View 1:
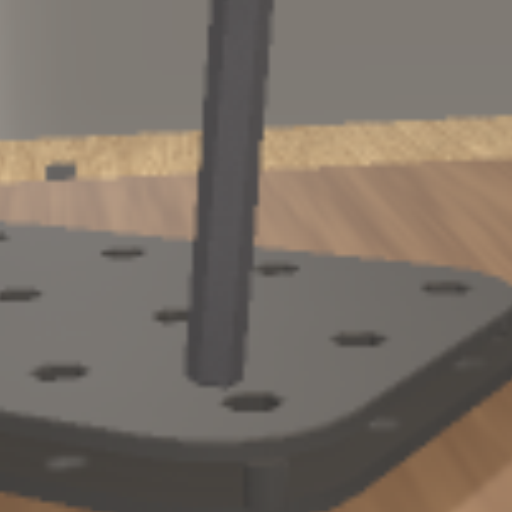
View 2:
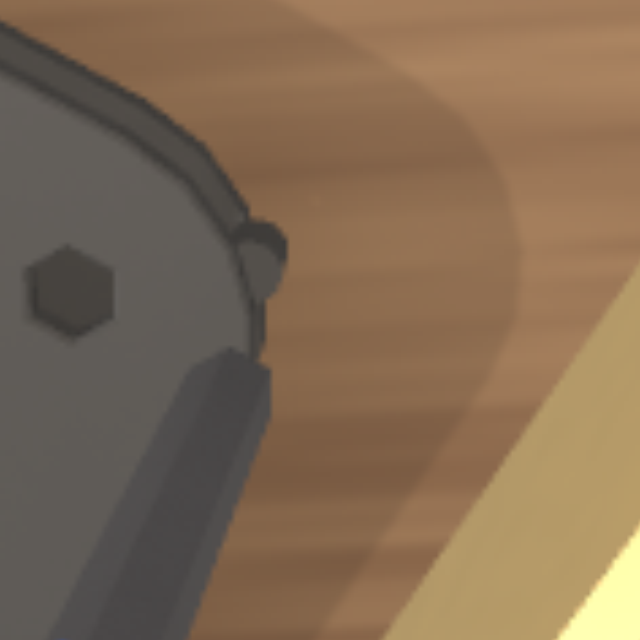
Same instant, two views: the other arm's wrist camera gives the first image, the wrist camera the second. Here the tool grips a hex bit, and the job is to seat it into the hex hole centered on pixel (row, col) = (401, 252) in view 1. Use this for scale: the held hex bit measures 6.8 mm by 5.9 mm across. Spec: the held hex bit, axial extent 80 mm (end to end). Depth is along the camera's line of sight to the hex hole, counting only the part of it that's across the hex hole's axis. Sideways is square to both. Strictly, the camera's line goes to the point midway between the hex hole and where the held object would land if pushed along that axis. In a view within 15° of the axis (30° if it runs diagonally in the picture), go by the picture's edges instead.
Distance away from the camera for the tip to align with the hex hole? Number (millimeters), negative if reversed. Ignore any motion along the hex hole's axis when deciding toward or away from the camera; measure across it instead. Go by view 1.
12.9

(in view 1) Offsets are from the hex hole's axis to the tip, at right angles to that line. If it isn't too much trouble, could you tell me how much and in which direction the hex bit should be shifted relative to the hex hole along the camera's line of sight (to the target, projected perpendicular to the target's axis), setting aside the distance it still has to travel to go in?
12.9 mm away from the camera
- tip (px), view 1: (213, 380)
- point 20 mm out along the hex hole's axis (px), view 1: (247, 244)
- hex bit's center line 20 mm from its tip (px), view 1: (226, 212)
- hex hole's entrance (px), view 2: (70, 296)
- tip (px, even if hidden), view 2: (231, 389)
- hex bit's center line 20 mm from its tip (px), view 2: (189, 483)
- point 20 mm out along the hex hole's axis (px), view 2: (15, 402)
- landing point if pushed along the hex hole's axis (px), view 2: (242, 353)
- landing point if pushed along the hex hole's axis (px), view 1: (215, 437)

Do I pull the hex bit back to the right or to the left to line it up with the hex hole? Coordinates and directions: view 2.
left

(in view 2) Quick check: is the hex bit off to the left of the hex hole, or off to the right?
It's off to the right.
